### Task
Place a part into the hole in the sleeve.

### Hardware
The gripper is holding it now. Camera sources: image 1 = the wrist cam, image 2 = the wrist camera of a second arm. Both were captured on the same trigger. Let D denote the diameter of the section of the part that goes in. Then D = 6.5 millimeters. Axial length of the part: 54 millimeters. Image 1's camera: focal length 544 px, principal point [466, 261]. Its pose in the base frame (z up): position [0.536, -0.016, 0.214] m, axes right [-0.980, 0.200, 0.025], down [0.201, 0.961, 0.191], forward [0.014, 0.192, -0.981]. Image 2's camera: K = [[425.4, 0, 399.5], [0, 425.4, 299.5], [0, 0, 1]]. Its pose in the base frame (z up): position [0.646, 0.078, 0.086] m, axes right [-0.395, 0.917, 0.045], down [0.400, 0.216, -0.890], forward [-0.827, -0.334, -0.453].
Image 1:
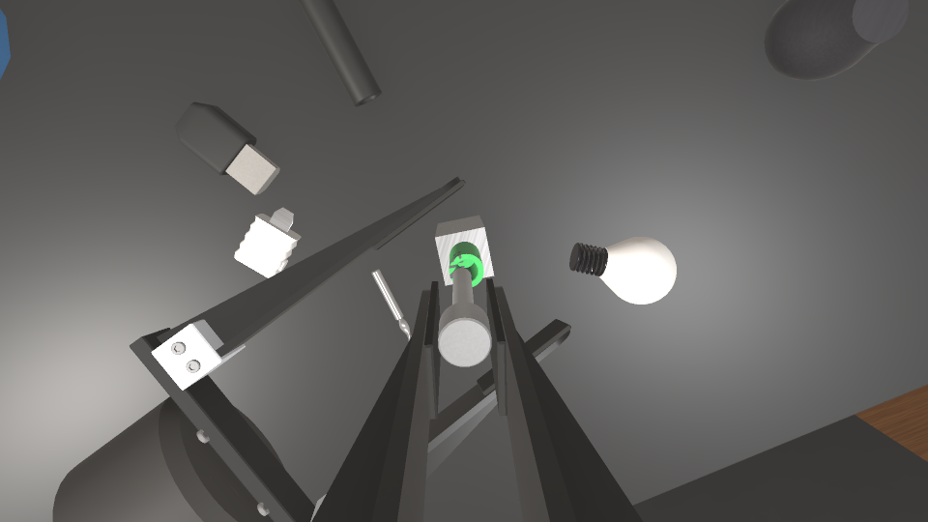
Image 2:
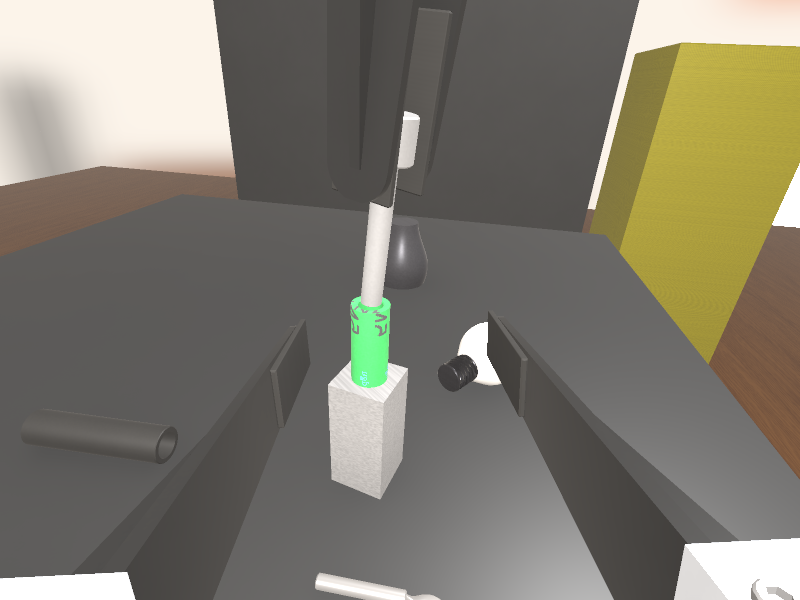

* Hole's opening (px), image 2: [370, 304]
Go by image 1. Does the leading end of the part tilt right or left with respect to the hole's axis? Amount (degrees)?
0 deg
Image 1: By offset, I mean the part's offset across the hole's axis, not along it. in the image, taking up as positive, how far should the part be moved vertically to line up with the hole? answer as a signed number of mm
+1.5 mm
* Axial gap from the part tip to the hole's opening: 2.1 mm
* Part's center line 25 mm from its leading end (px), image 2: [379, 225]
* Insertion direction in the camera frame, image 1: [-0.02, -0.19, 0.98]
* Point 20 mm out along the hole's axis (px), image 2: [371, 243]
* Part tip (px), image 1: [461, 276]
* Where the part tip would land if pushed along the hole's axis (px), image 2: [371, 307]
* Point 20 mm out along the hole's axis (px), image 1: [468, 284]
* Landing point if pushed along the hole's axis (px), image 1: [461, 275]
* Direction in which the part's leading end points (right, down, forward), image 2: [-0.13, 0.85, 0.50]
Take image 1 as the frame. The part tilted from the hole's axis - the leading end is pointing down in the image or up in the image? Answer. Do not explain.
Up
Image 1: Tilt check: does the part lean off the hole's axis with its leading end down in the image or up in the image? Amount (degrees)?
Up, 6 deg
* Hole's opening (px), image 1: [466, 271]
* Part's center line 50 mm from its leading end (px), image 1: [464, 336]
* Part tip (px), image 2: [371, 301]
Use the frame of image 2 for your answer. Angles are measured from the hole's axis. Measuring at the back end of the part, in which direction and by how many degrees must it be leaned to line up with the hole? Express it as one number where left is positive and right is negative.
+5°
